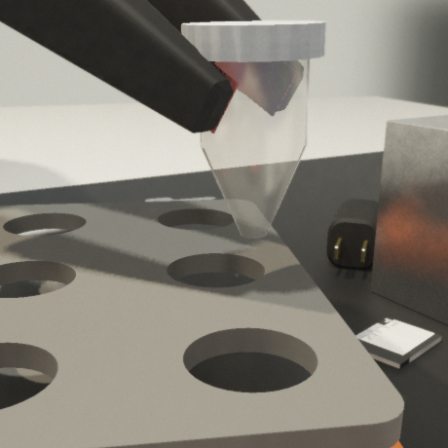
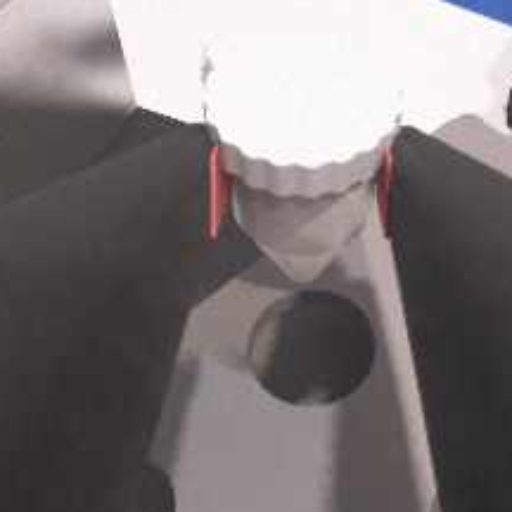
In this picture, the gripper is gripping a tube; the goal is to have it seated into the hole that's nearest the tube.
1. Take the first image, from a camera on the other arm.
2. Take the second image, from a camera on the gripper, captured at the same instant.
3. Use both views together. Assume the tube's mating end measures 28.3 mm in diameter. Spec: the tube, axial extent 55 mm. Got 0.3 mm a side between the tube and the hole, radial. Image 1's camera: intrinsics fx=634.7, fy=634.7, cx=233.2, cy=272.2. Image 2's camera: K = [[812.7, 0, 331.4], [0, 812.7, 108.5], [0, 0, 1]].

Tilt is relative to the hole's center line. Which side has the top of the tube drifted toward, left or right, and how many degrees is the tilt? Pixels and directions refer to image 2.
Right, 3°
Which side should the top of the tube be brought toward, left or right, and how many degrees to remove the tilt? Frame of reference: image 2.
Left, 3°
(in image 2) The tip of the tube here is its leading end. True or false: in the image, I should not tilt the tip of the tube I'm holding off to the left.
True
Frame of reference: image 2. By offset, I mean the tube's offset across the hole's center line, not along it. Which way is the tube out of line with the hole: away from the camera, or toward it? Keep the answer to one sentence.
It is out of line away from the camera.
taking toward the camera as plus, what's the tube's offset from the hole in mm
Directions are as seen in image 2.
-12 mm
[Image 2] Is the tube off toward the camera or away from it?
away
